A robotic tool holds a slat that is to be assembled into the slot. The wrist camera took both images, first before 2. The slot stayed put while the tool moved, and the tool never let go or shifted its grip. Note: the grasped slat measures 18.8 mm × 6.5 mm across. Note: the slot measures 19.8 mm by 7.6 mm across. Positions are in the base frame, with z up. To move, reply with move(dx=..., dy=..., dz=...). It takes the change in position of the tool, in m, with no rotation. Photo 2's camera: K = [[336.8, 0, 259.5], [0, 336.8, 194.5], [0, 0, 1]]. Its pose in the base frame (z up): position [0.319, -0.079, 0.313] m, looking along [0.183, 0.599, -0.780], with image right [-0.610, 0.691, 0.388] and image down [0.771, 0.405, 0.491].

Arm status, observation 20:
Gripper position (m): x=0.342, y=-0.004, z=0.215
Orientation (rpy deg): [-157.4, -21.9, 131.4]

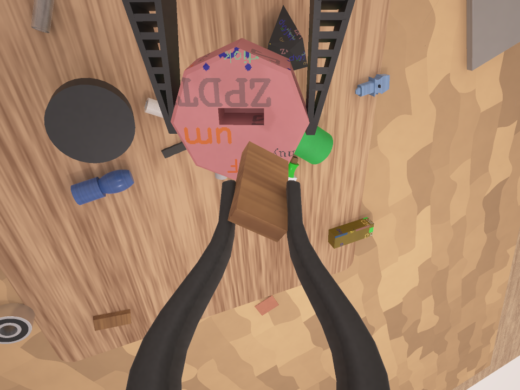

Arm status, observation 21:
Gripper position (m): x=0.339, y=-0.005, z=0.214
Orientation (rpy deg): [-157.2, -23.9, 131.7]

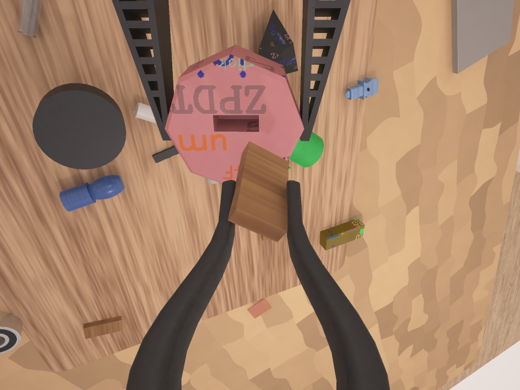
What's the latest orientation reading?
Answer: [-157.2, -23.9, 131.7]
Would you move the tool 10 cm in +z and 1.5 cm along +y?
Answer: move(dx=0.000, dy=0.015, dz=0.100)
